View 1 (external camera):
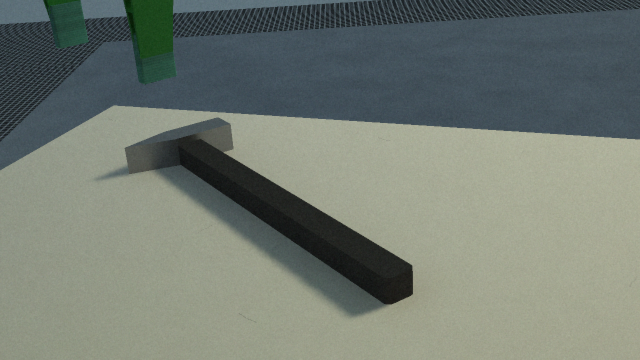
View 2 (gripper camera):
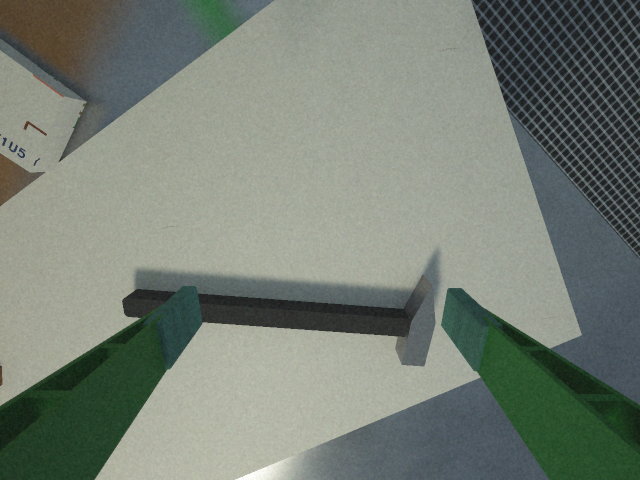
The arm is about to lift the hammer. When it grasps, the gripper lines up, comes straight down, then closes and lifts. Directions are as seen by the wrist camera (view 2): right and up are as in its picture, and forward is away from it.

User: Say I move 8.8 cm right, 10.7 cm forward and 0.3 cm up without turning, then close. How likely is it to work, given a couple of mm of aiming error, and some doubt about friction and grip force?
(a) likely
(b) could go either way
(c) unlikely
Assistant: b

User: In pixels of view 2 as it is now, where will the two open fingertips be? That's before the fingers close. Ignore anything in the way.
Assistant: (360, 270) and (485, 271)

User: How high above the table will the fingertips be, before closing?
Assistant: 0.9 cm
